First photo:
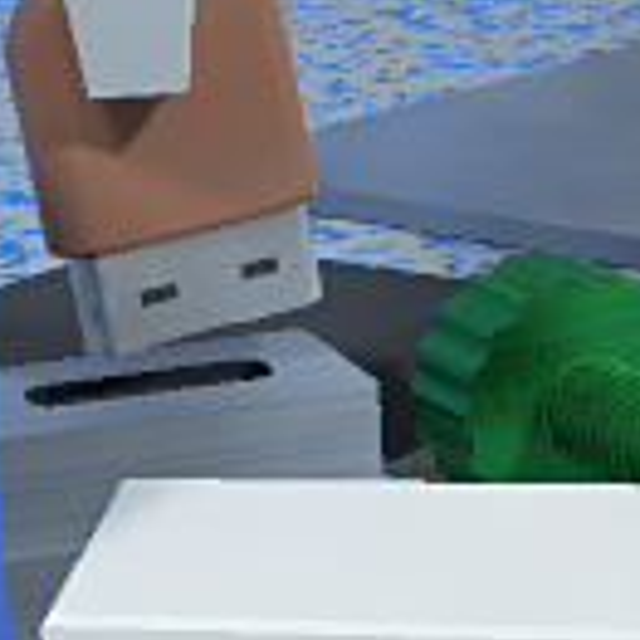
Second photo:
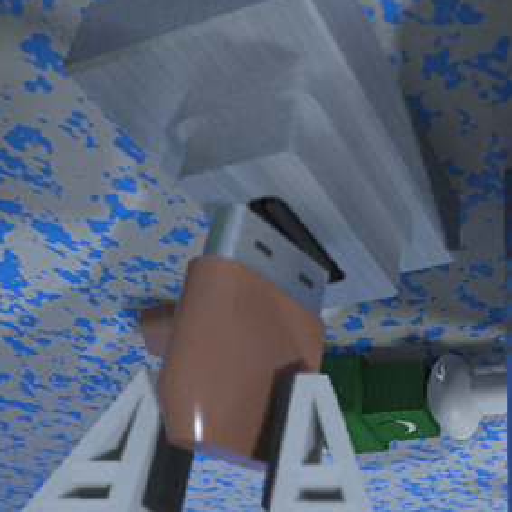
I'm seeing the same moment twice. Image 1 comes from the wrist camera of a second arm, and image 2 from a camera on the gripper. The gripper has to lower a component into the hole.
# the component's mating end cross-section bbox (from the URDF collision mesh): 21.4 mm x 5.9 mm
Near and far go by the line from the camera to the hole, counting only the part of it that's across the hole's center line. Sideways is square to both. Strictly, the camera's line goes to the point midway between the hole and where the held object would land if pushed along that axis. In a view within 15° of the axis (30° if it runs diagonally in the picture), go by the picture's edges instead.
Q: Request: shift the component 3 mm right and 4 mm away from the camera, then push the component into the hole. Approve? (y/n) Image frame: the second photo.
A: No. Swing the component's rear end 9.8 degrees toward the camera, pivoting on its tip. Roll it 6.0 degrees clockwise, as seen from its rear end. Then make that move, and push it straight in.
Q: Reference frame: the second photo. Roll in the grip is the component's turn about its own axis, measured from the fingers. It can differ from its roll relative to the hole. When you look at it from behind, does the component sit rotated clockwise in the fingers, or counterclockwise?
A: counterclockwise
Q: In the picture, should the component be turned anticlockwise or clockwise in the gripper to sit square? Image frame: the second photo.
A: clockwise
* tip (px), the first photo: (206, 325)
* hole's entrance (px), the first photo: (148, 382)
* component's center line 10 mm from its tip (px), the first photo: (182, 214)
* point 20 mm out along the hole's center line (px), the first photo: (133, 157)
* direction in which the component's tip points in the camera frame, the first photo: [0.22, 0.97, 0.09]
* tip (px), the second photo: (275, 243)
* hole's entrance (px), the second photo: (299, 244)
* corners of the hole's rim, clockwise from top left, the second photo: (240, 202), (278, 193), (350, 280), (316, 286)
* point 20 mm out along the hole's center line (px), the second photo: (282, 349)
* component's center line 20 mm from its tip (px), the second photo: (248, 364)
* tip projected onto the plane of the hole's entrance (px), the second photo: (279, 222)
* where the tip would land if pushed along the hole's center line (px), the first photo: (209, 374)
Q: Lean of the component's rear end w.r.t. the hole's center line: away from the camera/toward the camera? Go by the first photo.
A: away
